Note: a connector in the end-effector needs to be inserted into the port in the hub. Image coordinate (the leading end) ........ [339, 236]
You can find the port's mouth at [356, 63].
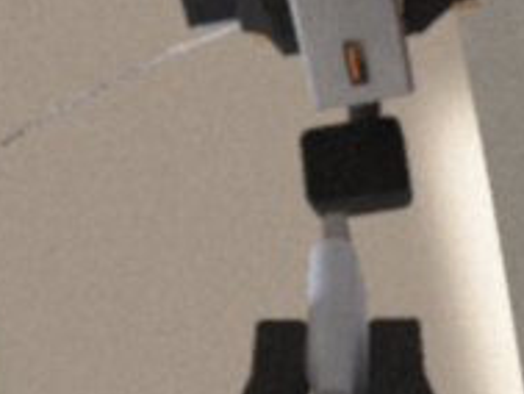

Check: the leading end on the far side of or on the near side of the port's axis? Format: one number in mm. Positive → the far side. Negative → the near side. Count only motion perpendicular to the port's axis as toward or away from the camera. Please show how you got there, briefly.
Leading end at [339, 236], port at [356, 63]
Gap along the axis ≈ 67.7 mm
Pushed straight in, it lands at [341, 109]
Its miss has a component of 46.7 px to the far side
Scale that way ≈ 3.51 px/mm
Offset = 46.7 / 3.51 = 13.3 mm
So: +13.3
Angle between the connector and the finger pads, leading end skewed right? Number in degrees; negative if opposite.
0
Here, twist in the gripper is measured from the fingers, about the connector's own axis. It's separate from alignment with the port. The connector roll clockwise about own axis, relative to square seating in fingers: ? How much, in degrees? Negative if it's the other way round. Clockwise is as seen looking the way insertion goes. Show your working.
Across its leading end, its midline runs from [328, 238] to [350, 234]
Square in the fingers, that would run from [328, 236] to [350, 236]
So it's rolled about 11° counterclockwise
So: -11
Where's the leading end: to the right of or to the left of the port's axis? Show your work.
Leading end at [339, 236], port at [356, 63]
Gap along the axis ≈ 67.7 mm
Pushed straight in, it lands at [341, 109]
Its miss has a component of 14.5 px left
Scale that way ≈ 3.76 px/mm
Offset = 14.5 / 3.76 = 3.9 mm
So: left
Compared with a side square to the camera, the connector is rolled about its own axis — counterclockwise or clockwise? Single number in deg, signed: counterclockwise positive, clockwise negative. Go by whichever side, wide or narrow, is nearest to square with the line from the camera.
+13
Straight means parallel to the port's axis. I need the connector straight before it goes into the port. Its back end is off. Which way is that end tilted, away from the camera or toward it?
Away from the camera.
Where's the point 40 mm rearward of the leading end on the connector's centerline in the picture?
[338, 374]
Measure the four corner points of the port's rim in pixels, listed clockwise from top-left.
[342, 42], [361, 39], [369, 82], [351, 86]
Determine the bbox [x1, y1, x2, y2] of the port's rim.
[342, 39, 369, 86]
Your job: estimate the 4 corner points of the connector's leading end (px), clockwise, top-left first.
[322, 214], [344, 210], [356, 257], [335, 261]
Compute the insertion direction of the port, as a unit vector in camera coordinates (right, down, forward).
[-0.01, -0.49, 0.87]
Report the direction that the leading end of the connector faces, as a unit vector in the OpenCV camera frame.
[-0.01, -0.57, 0.82]
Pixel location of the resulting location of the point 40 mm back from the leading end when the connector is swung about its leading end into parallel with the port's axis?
[338, 357]
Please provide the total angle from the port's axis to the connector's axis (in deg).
5°
